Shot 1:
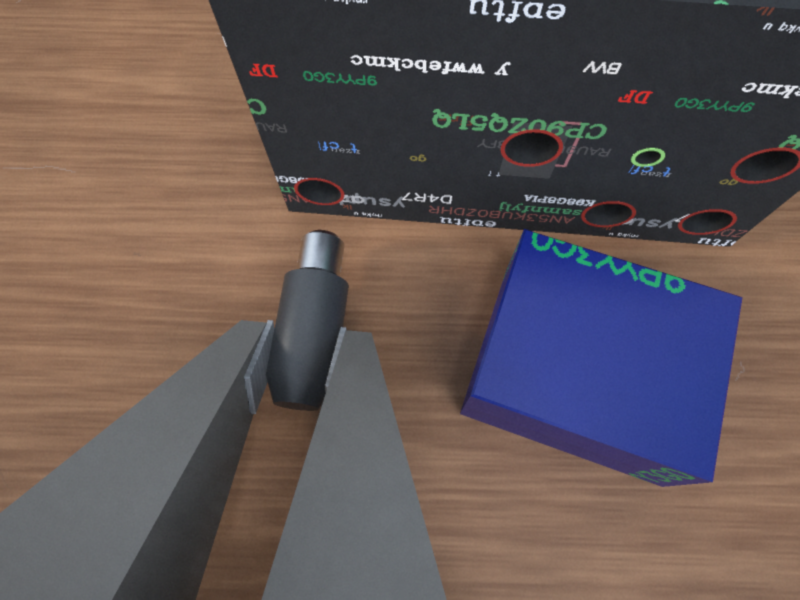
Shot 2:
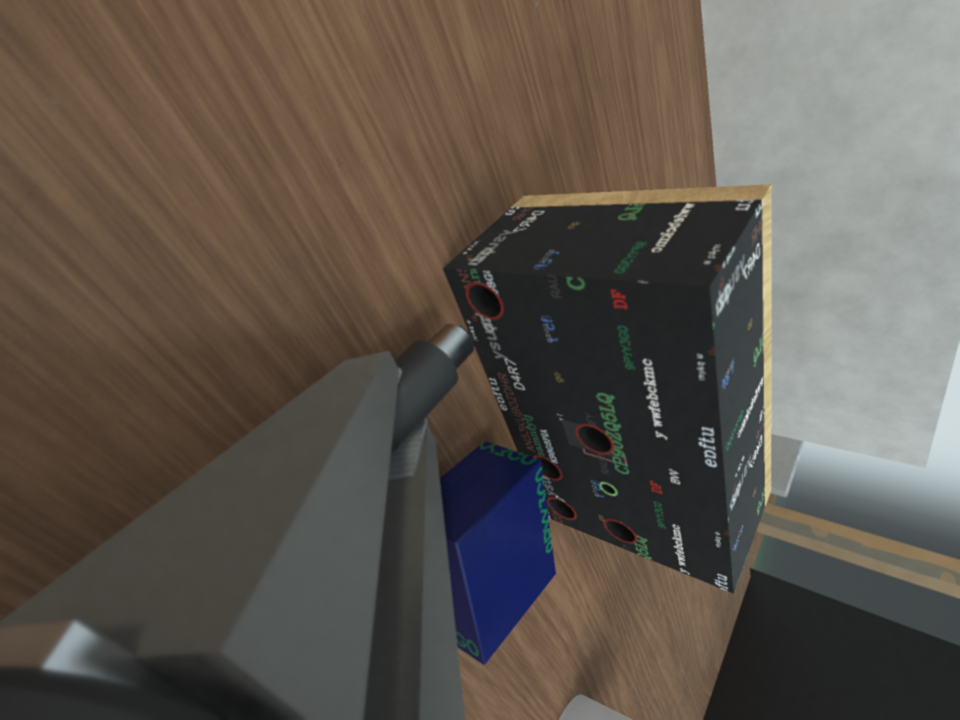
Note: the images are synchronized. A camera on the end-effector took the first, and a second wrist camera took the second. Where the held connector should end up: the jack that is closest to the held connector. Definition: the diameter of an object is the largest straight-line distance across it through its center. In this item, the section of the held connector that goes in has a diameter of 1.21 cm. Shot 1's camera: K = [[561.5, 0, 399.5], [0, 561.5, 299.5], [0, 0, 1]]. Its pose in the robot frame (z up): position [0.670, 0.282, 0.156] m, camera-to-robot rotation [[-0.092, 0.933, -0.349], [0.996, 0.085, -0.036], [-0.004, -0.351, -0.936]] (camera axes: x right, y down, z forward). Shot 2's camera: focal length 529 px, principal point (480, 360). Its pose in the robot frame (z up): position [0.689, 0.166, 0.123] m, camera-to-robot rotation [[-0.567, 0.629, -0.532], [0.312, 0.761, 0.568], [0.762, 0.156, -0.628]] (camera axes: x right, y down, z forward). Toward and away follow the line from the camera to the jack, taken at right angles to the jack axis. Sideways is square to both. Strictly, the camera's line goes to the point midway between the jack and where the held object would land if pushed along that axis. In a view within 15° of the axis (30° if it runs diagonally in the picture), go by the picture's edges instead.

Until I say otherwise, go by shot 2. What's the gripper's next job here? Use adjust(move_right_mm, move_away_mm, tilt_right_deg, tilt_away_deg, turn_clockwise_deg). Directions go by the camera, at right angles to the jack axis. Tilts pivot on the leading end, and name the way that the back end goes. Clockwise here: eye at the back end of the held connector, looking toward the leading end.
adjust(-2.5, -2.3, 0, 0, 0)
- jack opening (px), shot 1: (319, 192)
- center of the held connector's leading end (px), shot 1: (324, 236)
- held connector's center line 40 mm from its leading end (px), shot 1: (301, 374)
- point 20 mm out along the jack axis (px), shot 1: (309, 253)
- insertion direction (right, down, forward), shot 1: [0.09, -0.93, 0.35]
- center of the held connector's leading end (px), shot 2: (461, 335)
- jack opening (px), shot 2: (484, 301)
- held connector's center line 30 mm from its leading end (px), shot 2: (399, 399)
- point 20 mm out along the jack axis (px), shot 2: (447, 338)
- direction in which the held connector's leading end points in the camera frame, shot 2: [0.57, -0.62, 0.54]
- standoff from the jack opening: 14.2 mm
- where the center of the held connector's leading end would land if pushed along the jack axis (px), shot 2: (487, 309)
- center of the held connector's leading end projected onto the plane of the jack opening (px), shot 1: (331, 193)

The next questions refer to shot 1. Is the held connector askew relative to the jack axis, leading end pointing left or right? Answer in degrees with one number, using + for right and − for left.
1
